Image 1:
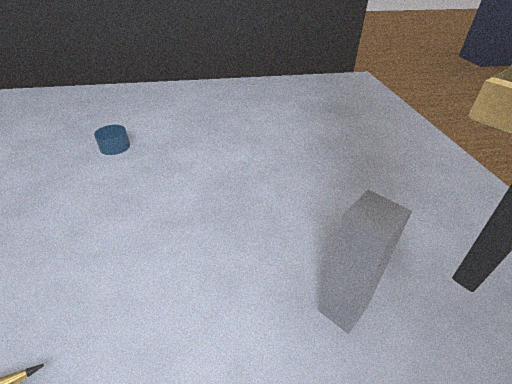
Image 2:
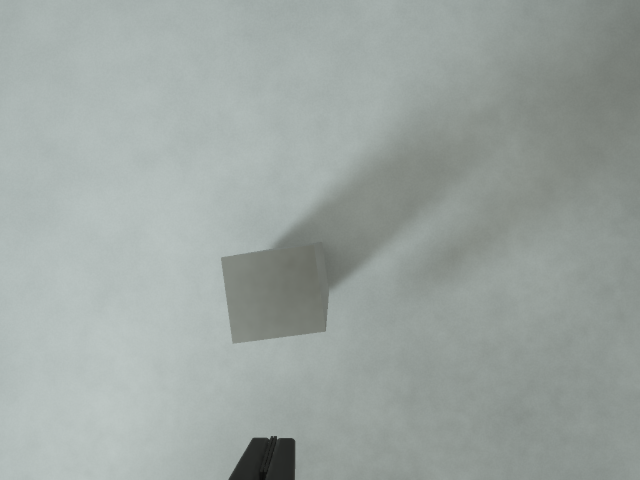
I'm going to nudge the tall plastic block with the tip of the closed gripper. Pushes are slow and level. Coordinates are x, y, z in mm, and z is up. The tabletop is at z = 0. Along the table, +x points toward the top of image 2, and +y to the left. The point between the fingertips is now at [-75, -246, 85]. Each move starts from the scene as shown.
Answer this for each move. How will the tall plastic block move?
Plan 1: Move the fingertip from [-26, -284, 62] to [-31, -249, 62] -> It starts to tip over.
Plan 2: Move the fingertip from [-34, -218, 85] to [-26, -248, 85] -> It starts to tip over.
